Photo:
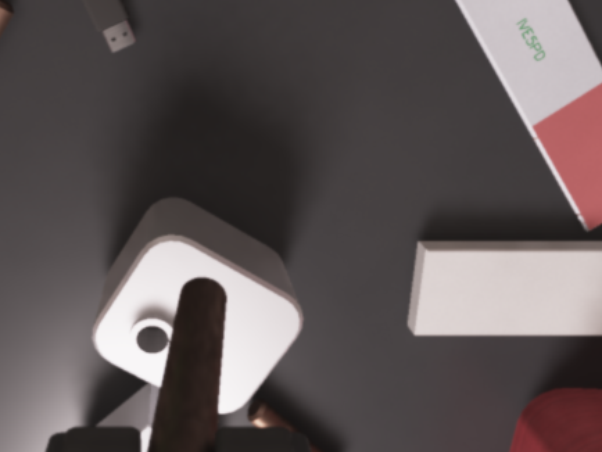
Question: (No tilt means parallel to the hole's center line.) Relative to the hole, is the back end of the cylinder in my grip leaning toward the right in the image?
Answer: No
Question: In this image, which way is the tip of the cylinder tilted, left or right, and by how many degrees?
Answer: Right, 7 degrees
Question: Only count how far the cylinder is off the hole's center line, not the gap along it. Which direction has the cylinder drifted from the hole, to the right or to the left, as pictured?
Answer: It has drifted to the right.
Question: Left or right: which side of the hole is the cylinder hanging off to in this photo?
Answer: right
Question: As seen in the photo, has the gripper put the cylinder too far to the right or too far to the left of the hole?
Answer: It has put it too far to the right.
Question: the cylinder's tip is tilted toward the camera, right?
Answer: yes
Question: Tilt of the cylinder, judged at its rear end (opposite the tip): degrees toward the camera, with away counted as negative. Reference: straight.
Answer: -6°
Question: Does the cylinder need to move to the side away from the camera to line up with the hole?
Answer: Yes
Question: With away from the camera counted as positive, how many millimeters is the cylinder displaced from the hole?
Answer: -39 mm
